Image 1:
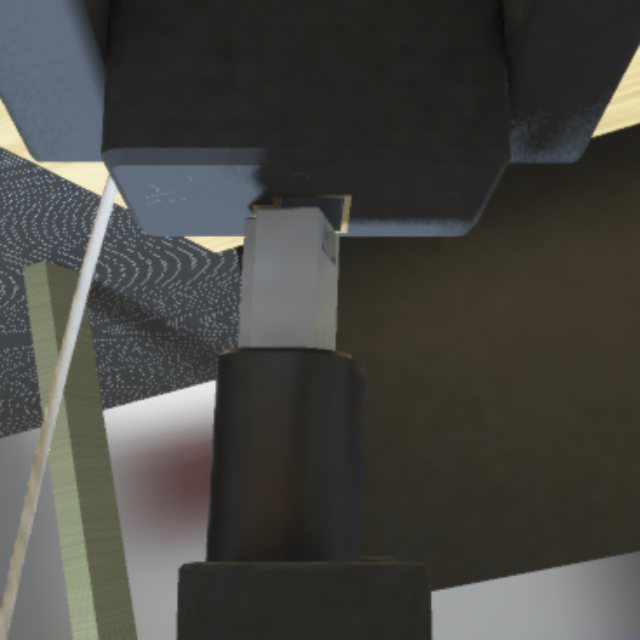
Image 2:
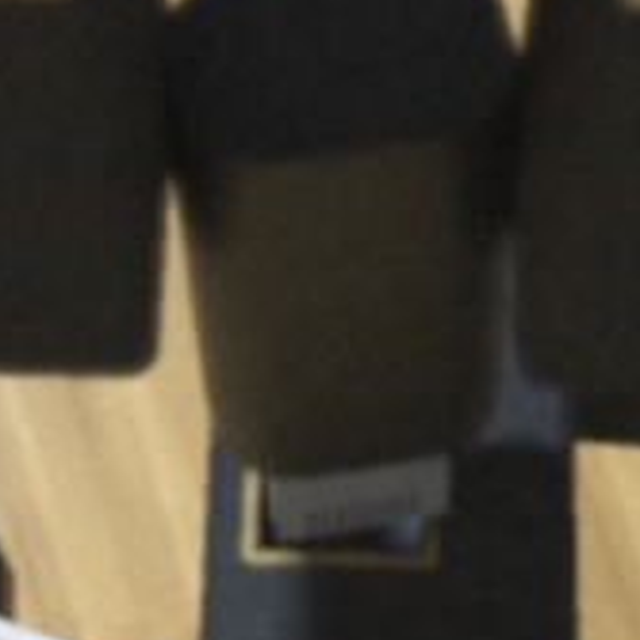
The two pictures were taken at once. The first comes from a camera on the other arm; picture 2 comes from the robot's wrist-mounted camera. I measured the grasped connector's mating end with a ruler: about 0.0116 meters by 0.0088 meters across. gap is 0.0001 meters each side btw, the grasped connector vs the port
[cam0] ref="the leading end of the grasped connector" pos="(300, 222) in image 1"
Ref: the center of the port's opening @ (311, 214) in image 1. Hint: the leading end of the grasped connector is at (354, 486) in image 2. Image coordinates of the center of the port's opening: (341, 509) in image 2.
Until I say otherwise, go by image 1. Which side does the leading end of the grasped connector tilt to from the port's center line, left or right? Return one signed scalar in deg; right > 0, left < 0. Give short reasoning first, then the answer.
Leading end at (300, 222)
30 mm back along its center line: (288, 505)
If it were straight, that would be at (299, 505)
The difference has a component of 11.4 px left
At about 9.85 px/mm, that's 11.4 / 9.85 = 1.2 mm
Its back end leans asin(1.2 / 30) = 2° that way, so its leading end points right
So: 2
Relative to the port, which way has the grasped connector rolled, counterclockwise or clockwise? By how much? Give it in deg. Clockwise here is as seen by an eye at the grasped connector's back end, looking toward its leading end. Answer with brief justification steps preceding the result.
Across its leading end, its midline runs from (260, 222) to (339, 221)
Matched to the port, that would run from (259, 220) to (340, 223)
So it's rolled about 12° counterclockwise
So: Counterclockwise, 12°
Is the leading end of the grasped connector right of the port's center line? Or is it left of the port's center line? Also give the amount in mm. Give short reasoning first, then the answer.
Leading end at (300, 222), port at (311, 214)
Gap along the axis ≈ 1.1 mm
Pushed straight in, it lands at (300, 212)
Its miss has a component of 11.4 px left
Scale that way ≈ 9.15 px/mm
Offset = 11.4 / 9.15 = 1.2 mm
So: Left, 1.2 mm
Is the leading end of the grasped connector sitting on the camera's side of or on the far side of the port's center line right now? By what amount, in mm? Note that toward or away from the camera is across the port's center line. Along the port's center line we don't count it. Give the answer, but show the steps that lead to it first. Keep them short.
Image 1: leading end at (300, 222), port at (311, 214)
Image 2: leading end at (354, 486), port at (341, 509)
Let g be the gap along the axis, d the offset away from image 1's camera, and s the offset to the right in image 1
s ≈ -1.2 mm
In image 1 it looks 0.8 mm out along the axis: 0.95 g + 0.31 d = 0.8
In image 2 it looks 0.8 mm across the axis (right is positive): -1.0 d + 0.01 s = 0.8
Solving: g = 1.1 mm, d = -0.8 mm
So: Camera's side, 0.8 mm
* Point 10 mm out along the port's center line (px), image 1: (311, 303)
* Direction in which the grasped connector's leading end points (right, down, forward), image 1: [0.04, -0.97, 0.22]
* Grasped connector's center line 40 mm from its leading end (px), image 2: (343, 141)
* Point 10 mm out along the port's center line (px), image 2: (343, 446)
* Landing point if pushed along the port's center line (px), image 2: (353, 493)
